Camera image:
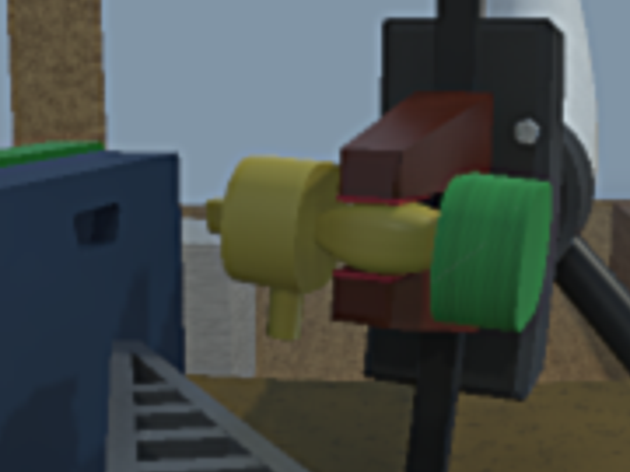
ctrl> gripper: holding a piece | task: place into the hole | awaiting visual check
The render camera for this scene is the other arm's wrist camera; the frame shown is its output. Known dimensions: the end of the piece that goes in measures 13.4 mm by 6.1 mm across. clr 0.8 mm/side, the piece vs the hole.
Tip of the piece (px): [222, 213]
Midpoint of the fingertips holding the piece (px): [364, 239]
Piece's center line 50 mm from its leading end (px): [511, 251]
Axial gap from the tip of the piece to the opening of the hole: 0.0223 m
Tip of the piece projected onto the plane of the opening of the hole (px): [113, 208]
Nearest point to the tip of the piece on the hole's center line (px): [208, 236]

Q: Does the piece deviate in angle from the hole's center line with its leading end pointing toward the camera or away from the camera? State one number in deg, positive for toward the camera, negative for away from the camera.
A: -2

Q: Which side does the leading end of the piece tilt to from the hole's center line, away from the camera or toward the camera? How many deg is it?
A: Away, 2°

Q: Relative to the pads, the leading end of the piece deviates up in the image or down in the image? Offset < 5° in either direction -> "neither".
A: neither

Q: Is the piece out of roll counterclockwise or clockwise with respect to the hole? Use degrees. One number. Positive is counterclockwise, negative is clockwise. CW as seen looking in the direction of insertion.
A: -5

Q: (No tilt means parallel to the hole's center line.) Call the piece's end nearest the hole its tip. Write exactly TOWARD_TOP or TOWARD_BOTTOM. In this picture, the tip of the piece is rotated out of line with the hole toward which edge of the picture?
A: TOWARD_TOP

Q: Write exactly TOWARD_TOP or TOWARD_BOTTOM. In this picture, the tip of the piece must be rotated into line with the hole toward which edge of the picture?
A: TOWARD_BOTTOM

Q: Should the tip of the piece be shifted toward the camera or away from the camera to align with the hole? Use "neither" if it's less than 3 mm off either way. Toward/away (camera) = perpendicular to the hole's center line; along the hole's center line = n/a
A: Toward

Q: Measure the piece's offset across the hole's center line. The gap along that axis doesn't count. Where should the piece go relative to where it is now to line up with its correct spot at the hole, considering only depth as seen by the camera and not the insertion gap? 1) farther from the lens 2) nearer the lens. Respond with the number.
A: 2
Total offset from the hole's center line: 0.0062 m
